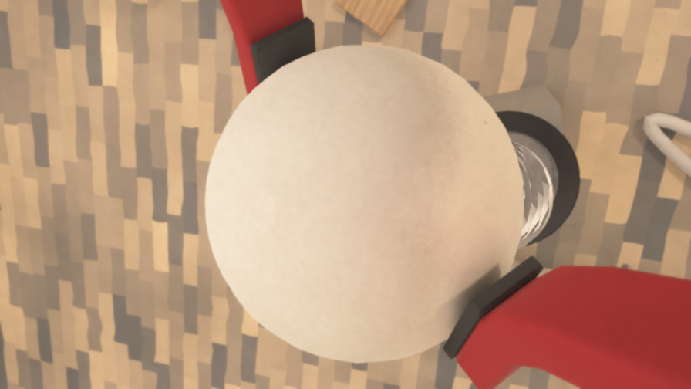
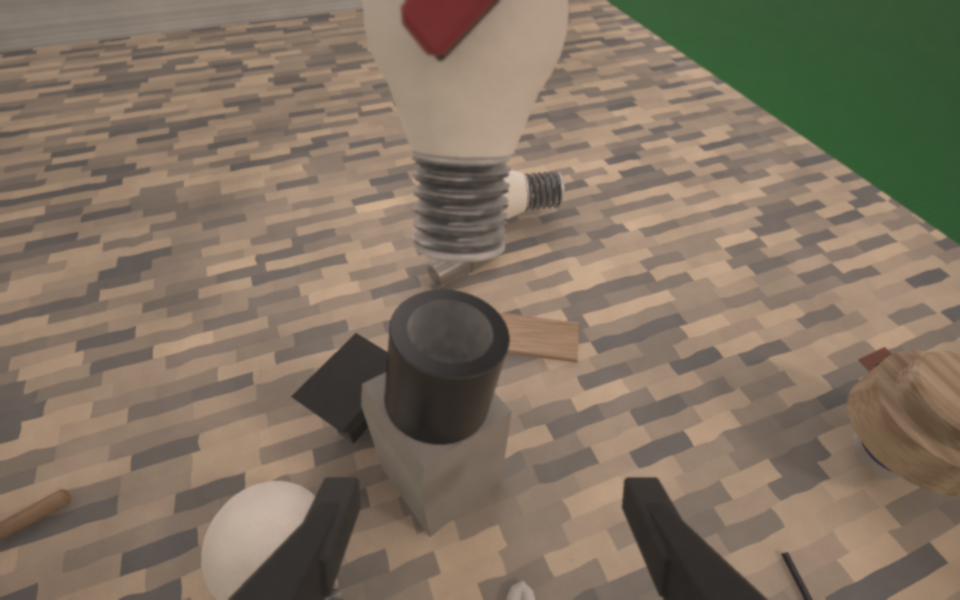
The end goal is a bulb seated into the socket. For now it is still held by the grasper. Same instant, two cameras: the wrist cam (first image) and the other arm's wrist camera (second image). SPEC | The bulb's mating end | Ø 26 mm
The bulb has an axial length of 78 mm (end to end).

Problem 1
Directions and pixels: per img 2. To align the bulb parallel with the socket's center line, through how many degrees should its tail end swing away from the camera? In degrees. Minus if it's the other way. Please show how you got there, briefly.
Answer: If it were straight, the bulb would be seen about 53° from end-on
It's seen about 72° from end-on
Its tail end leans 72 - 53 = 19° away from the camera, so its leading end points toward the camera
Answer: -19
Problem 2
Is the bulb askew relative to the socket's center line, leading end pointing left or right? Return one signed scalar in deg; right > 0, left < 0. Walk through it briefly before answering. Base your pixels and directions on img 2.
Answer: Leading end at (459, 247)
30 mm back along its center line: (462, 133)
If it were straight, that would be at (478, 146)
The difference has a component of 18.2 px left
At about 4.15 px/mm, that's 18.2 / 4.15 = 4.4 mm
Its tail end leans asin(4.4 / 30) = 8° that way, so its leading end points right
Answer: 8
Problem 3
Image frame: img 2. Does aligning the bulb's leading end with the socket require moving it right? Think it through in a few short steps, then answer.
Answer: Leading end at (459, 247), socket at (450, 329)
Gap along the axis ≈ 32.1 mm
Pushed straight in, it lands at (444, 327)
Its miss has a component of 6.2 px left
Scale that way ≈ 3.16 px/mm
Offset = 6.2 / 3.16 = 2.0 mm
Answer: yes
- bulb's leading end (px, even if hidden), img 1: (498, 195)
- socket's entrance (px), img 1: (506, 180)
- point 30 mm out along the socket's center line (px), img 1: (504, 188)
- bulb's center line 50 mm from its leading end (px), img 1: (380, 201)
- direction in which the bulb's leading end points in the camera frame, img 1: [0.58, -0.02, 0.81]
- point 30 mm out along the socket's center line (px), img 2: (465, 255)
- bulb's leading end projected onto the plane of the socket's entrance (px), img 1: (501, 185)
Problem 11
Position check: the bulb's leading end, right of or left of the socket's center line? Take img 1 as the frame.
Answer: left
